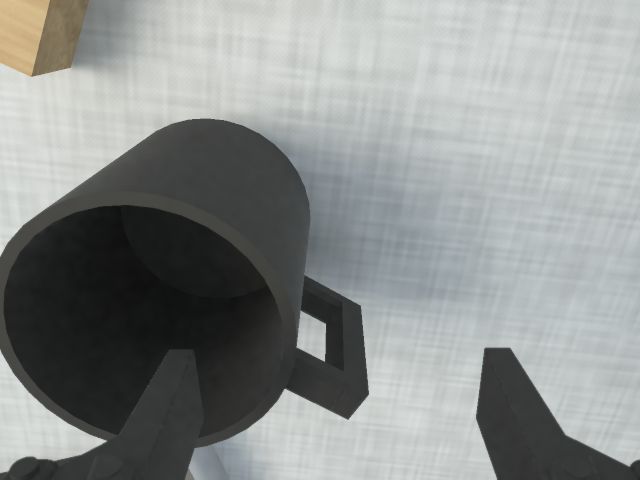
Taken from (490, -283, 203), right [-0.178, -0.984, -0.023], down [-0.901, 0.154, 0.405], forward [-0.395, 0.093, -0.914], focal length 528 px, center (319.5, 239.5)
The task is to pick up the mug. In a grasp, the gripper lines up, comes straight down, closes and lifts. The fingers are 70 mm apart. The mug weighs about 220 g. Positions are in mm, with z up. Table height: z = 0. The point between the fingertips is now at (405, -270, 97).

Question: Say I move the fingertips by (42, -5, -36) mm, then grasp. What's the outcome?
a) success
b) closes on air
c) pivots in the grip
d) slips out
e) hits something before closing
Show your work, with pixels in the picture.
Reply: Open fingertips: (207, 180) and (457, 175)
Their height above the table: 61 mm
Way in: a finger hits the mug at (154, 195).
Answer: e
